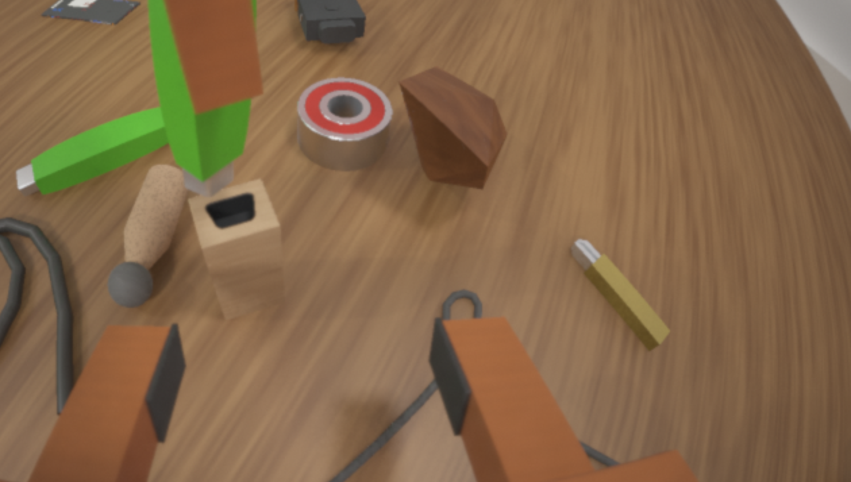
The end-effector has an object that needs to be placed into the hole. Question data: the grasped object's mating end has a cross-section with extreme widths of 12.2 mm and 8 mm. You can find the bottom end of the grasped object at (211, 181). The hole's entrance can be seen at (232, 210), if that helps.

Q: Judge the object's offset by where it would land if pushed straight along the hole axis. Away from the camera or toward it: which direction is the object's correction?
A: Toward the camera.

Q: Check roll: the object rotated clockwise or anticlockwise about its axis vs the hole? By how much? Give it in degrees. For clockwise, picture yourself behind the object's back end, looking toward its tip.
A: anticlockwise, 31°

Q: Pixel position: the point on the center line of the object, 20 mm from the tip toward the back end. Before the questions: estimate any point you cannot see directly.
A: (207, 120)

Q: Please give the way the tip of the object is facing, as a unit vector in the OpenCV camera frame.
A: [-0.11, 0.61, 0.79]

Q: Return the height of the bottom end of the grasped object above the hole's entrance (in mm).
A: 9.9 mm

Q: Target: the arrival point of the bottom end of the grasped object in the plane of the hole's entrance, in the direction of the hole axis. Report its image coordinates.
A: (216, 205)

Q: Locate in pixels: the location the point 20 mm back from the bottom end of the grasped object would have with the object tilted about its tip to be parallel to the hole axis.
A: (199, 124)
